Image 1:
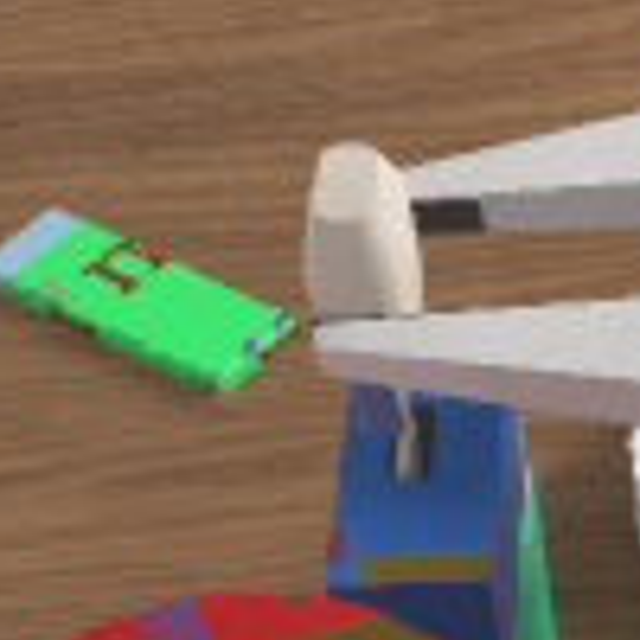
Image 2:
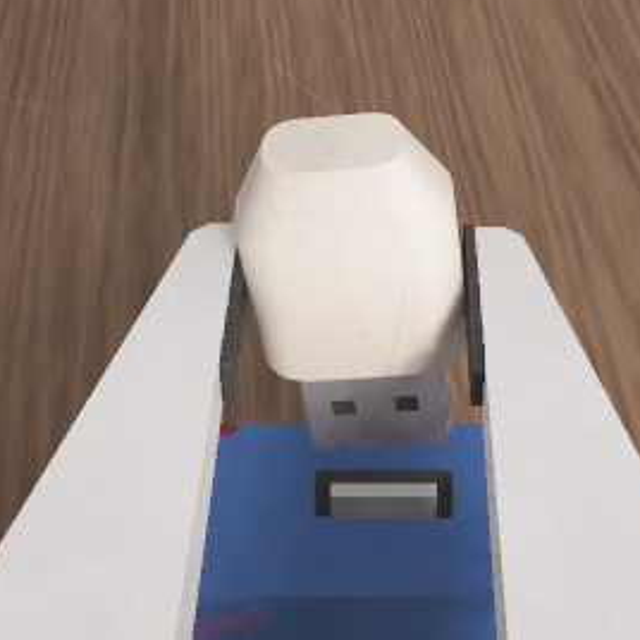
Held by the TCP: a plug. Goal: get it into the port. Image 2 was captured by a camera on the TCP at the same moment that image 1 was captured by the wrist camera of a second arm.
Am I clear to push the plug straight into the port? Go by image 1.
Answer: Not yet. Tilt the plug's back end 7 degrees away from the camera, pivoting on its tip. Move the plug 1.3 mm right. Then slide it straight in.

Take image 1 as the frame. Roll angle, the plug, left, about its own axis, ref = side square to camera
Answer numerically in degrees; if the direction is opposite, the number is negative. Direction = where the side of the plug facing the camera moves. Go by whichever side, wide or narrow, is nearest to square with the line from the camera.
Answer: +13
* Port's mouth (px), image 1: (411, 441)
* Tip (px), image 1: (390, 393)
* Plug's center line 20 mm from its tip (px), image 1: (364, 269)
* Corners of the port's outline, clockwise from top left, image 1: (393, 404), (437, 403), (429, 480), (384, 481)
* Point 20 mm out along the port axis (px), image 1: (387, 306)
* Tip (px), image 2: (383, 426)
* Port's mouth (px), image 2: (383, 493)
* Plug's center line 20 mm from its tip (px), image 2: (354, 265)
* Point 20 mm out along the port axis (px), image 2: (385, 341)
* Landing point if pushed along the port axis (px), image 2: (382, 480)
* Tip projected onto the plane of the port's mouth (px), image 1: (399, 442)
